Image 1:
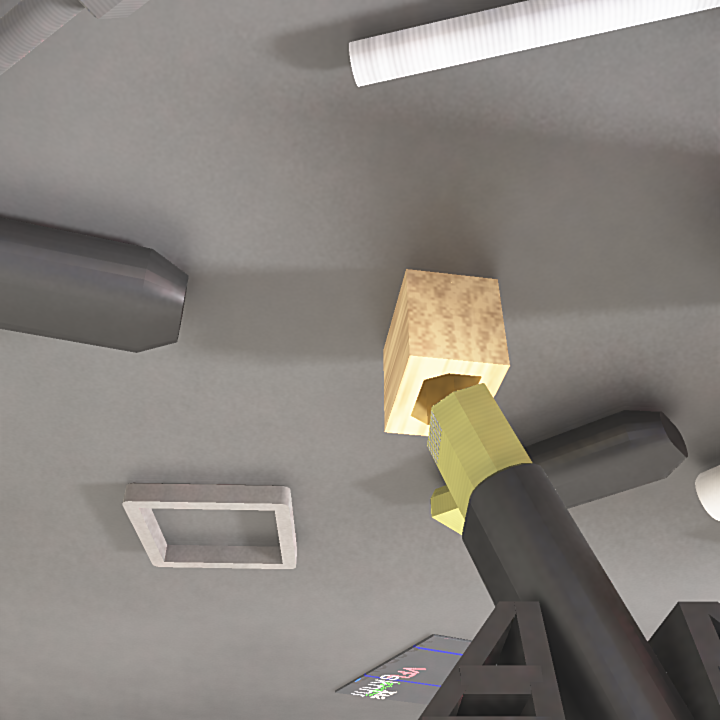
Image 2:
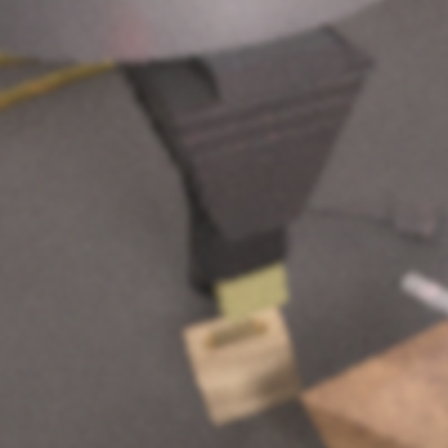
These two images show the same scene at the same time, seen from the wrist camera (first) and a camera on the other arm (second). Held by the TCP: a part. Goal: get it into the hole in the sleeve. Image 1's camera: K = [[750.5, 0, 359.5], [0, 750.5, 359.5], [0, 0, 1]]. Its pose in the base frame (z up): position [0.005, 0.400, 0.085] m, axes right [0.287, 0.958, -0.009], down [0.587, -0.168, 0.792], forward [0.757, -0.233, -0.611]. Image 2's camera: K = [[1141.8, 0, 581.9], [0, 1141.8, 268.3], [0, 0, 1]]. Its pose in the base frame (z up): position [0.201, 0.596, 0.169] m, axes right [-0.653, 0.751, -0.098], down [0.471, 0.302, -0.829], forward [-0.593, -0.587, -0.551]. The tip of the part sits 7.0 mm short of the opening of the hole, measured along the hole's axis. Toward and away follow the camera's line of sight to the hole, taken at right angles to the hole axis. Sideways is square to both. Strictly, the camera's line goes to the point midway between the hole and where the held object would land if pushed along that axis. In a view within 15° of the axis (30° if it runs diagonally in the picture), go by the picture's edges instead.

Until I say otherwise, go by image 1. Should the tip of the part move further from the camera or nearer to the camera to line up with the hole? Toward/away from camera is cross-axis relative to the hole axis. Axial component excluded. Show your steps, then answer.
Image 1: tip at (453, 418), hole at (443, 400)
Image 2: tip at (251, 301), hole at (235, 333)
Let g be the gap along the axis, d the offset away from image 1's camera, and s the offset to the right in image 1
s ≈ 1.3 mm
In image 1 it looks 2.7 mm out along the axis: 0.83 g + 0.56 d = 2.7
In image 2 it looks 5.6 mm across the axis (right is positive): -0.96 d + 0.27 s = 5.6
Solving: g = 6.9 mm, d = -5.5 mm
Answer: Further
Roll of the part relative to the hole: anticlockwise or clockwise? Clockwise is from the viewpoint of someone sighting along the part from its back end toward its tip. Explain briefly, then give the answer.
Across its tip, its midline runs from (428, 426) to (477, 410)
Matched to the hole, that would run from (429, 423) to (477, 413)
So it's rolled about 9° anticlockwise
Answer: Anticlockwise
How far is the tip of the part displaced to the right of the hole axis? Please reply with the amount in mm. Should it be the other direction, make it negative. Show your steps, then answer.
Tip at (453, 418), hole at (443, 400)
Gap along the axis ≈ 7.0 mm
Pushed straight in, it lands at (450, 380)
Its miss has a component of 8.7 px to the right
Scale that way ≈ 6.47 px/mm
Offset = 8.7 / 6.47 = 1.3 mm
Answer: 1.3
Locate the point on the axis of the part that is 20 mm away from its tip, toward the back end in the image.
(517, 535)
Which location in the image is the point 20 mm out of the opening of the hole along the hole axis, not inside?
(451, 516)
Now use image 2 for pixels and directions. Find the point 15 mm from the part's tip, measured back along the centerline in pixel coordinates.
(244, 259)
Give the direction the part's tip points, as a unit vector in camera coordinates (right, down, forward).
[-0.13, 0.64, 0.76]
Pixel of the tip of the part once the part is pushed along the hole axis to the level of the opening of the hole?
(258, 325)
